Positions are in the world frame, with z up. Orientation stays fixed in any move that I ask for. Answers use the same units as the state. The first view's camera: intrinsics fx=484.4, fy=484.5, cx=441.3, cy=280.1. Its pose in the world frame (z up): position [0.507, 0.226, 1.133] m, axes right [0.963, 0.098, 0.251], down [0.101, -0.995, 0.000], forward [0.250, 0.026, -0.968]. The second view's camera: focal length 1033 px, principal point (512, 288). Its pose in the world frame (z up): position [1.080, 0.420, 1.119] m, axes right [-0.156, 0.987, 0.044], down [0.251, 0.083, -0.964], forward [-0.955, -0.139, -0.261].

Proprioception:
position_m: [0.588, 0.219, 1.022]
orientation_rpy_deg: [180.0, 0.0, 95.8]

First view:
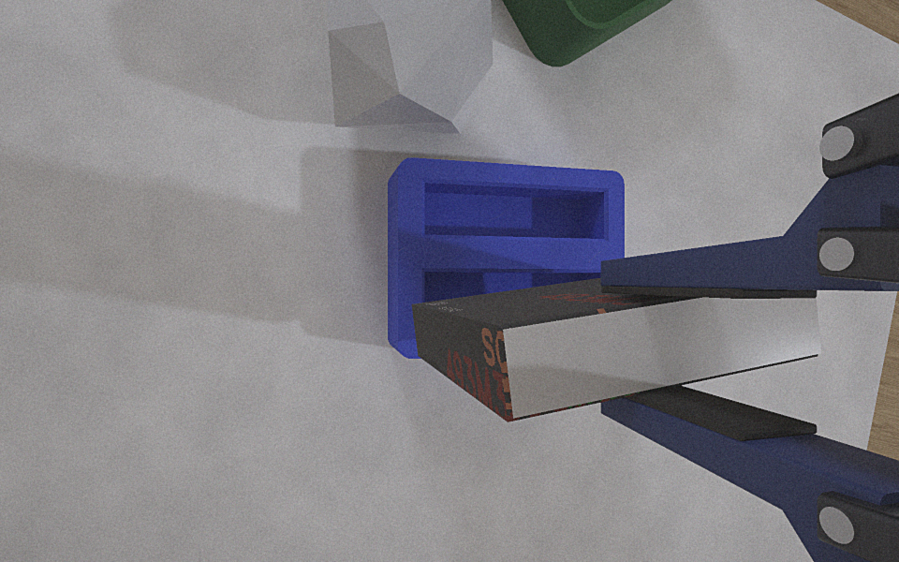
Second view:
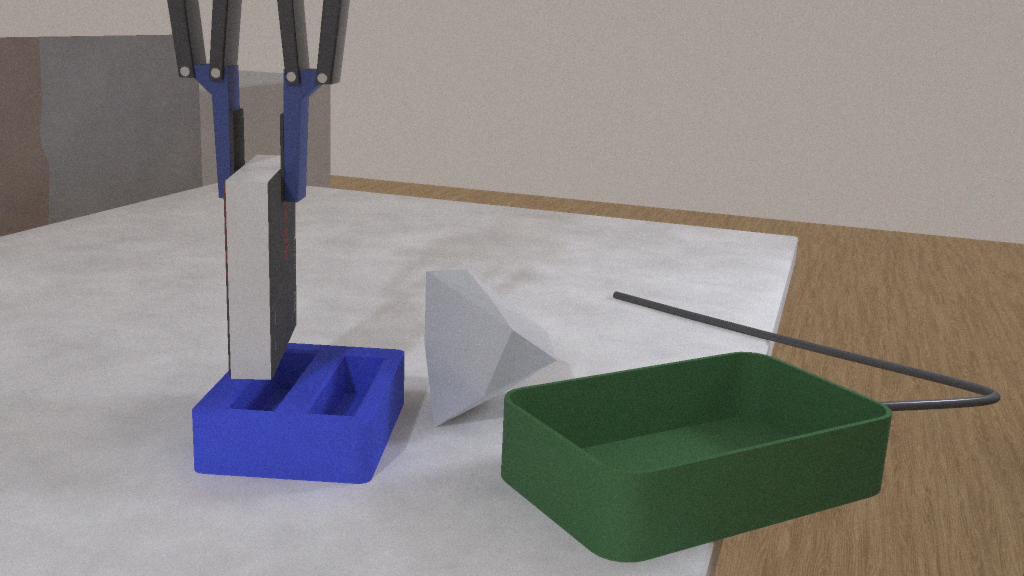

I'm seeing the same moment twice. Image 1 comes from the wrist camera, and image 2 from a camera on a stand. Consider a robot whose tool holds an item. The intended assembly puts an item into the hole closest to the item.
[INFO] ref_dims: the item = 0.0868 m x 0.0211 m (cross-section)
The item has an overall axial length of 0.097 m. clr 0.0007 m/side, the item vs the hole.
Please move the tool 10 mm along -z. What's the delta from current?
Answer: [0.000, 0.000, -0.010]
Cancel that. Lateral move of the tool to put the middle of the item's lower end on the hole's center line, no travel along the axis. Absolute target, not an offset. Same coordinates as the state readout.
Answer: [0.595, 0.227, 1.022]
